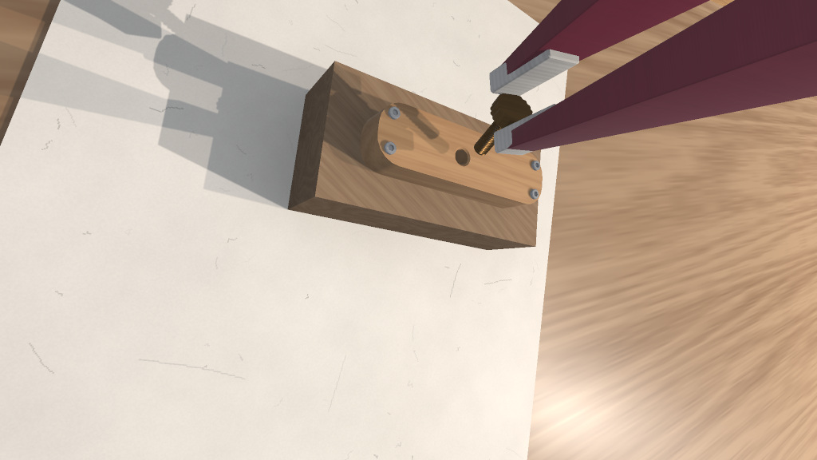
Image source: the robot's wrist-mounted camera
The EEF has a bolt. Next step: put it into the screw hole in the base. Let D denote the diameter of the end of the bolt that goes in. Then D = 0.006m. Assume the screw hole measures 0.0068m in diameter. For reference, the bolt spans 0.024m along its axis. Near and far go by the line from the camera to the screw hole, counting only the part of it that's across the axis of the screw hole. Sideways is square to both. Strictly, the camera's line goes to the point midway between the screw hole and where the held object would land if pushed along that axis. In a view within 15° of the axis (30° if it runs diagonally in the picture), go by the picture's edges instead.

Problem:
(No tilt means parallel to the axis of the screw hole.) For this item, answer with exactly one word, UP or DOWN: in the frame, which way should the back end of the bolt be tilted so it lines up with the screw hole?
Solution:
DOWN
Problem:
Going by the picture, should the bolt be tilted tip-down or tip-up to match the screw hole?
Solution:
tip-up
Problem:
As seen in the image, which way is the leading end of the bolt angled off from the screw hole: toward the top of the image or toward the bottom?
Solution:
bottom
